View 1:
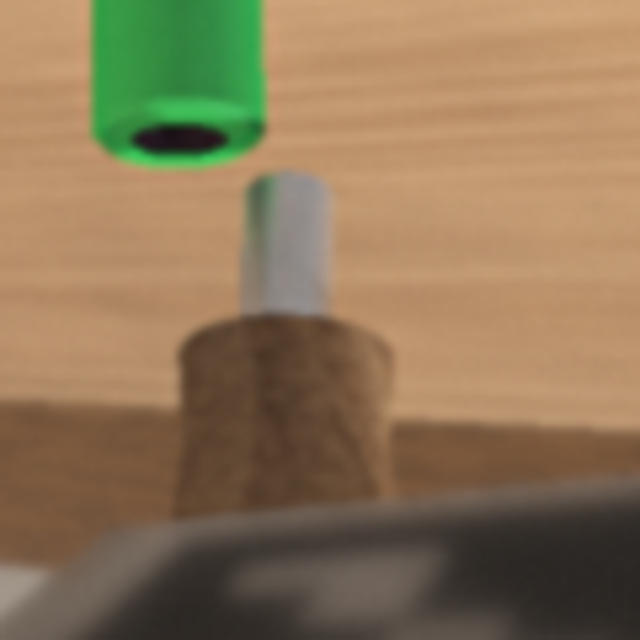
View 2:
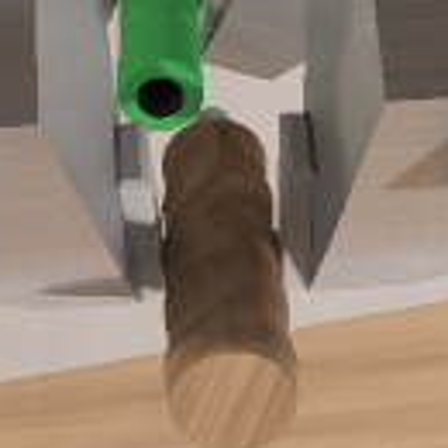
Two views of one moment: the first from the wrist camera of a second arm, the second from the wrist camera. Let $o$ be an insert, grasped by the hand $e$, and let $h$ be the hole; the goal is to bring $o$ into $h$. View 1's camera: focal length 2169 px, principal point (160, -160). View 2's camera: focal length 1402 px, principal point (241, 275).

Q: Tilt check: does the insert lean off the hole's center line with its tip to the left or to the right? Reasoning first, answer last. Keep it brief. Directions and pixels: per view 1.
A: Tip at (287, 192)
10 mm back along its center line: (285, 403)
If it were straight, that would be at (296, 414)
The difference has a component of 11.2 px to the left
At about 23.52 px/mm, that's 11.2 / 23.52 = 0.5 mm
Its rear end leans asin(0.5 / 10) = 3° that way, so its tip points to the right
Answer: Right
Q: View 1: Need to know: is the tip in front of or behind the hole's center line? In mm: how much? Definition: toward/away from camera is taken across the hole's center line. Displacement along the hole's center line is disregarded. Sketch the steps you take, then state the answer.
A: View 1: tip at (287, 192), hole at (178, 140)
View 2: tip at (211, 125), hole at (160, 98)
Let g be the gap along the axis, d the offset away from view 1's camera, and s the offset to the right in view 1
s ≈ 4.9 mm
In view 1 it looks 2.4 mm out along the axis: 0.93 g + 0.36 d - 0.01 s = 2.4
In view 2 it looks 2.6 mm out along the axis: 0.55 g + 0.79 d + 0.25 s = 2.6
Solving: g = 2.7 mm, d = -0.1 mm
Answer: In front, 0.1 mm
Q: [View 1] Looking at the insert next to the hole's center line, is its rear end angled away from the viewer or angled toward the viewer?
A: Toward
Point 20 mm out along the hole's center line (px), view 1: (184, 596)
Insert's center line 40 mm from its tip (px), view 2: (232, 383)
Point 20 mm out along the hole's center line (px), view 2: (163, 232)
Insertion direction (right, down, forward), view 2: [-0.05, -0.65, 0.76]
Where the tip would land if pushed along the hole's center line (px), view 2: (210, 109)
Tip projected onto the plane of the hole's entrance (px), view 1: (285, 137)
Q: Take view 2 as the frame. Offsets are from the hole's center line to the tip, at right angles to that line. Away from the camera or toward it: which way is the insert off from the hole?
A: away
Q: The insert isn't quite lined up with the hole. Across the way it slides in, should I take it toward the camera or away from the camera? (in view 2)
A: toward
